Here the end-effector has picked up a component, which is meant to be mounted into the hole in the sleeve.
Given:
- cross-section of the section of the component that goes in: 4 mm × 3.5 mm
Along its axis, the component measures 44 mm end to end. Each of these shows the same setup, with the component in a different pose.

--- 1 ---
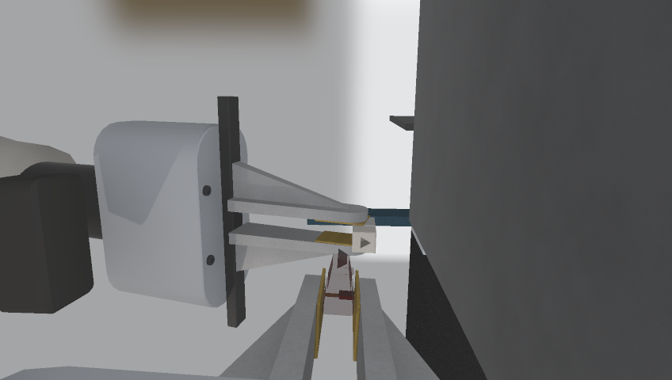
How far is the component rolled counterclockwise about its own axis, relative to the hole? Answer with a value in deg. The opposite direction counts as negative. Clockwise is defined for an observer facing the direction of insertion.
-2
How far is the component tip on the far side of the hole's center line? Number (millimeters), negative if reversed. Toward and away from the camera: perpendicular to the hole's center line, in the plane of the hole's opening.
-1.4

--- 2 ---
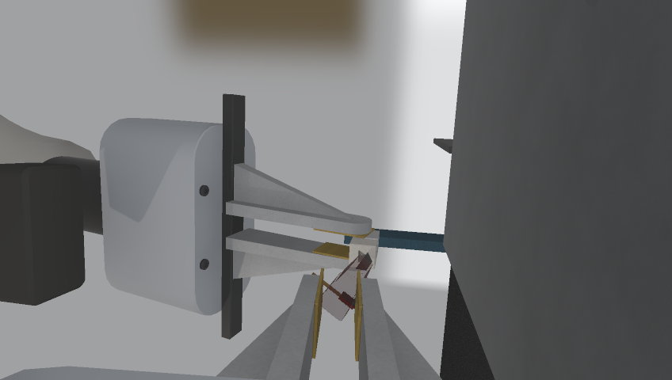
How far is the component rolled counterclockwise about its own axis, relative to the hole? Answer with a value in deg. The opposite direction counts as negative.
-30

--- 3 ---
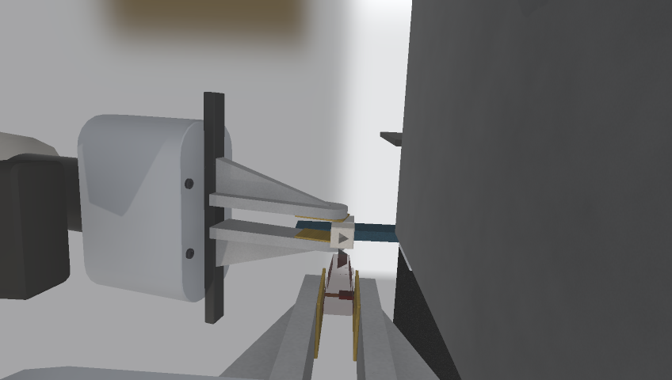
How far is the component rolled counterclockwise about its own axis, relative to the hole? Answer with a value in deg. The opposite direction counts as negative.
0
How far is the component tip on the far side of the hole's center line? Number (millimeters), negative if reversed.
0.0
